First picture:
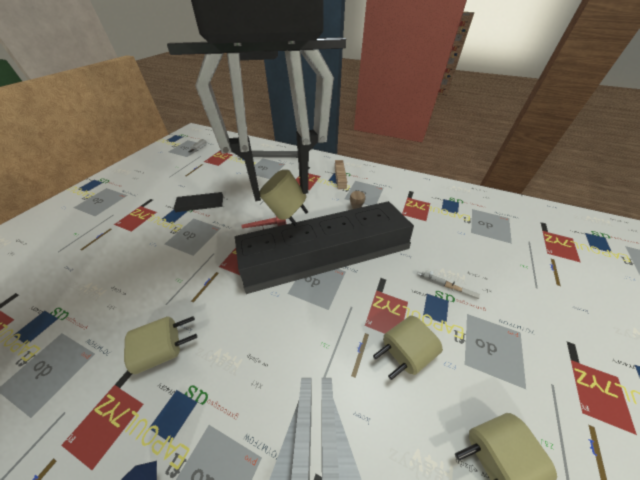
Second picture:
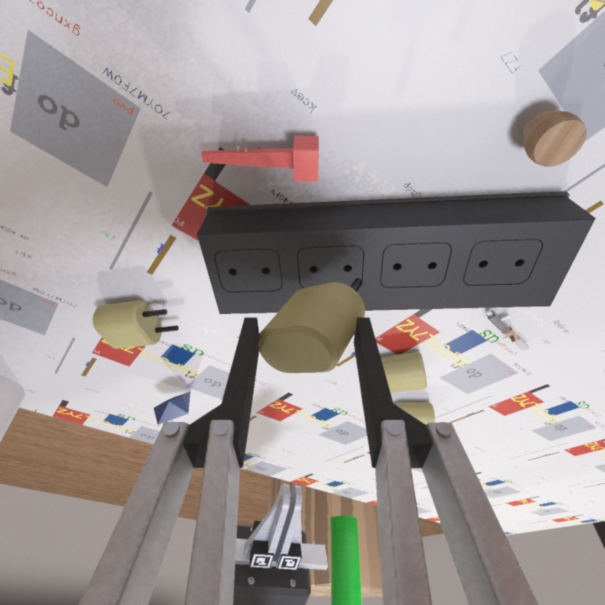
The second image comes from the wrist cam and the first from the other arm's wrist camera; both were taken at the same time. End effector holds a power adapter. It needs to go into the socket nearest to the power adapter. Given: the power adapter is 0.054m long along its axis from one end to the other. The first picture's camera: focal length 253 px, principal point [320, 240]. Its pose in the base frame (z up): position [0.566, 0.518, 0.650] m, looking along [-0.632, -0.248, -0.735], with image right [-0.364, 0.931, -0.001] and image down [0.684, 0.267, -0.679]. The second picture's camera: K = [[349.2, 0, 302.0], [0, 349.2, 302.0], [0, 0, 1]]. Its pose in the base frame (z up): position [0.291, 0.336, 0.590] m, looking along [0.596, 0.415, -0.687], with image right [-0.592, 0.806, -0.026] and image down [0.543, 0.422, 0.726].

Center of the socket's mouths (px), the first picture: [298, 234]
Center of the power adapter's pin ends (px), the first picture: [301, 218]
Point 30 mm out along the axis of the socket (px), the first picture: [296, 212]
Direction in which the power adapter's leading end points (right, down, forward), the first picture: [0.45, 0.61, 0.65]
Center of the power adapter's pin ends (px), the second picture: [342, 284]
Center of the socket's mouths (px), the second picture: [330, 268]
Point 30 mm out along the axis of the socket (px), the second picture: [332, 303]
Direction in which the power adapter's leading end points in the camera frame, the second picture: [0.46, -0.55, 0.70]
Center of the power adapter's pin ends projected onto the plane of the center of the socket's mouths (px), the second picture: [341, 264]
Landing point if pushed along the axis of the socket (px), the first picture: [302, 231]
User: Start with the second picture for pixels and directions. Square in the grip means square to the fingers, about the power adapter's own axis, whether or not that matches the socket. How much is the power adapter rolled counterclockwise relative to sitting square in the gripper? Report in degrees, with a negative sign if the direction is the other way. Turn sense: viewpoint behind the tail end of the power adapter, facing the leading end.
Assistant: 29.6
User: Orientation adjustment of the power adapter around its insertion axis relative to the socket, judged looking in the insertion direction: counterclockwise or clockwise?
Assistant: clockwise
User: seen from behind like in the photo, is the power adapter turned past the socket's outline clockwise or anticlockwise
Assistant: anticlockwise
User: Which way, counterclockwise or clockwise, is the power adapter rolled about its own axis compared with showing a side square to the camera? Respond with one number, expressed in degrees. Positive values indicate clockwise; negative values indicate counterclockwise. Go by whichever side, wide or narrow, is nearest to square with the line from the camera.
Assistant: 34.9
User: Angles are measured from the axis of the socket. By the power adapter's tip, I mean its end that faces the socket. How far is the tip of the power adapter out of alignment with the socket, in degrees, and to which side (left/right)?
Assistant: 25.0 degrees, right
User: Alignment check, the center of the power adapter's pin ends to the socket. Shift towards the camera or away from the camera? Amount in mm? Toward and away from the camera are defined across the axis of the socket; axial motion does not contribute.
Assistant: 2.4 mm away
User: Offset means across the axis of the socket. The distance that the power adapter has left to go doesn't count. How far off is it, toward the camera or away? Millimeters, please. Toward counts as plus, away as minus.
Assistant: +2.4 mm
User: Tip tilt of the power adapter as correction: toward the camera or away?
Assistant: As correction, the tip should be tilted 4.6° toward the camera.
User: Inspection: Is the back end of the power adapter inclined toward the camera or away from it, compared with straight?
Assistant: The back end is inclined 4.6° toward the camera.
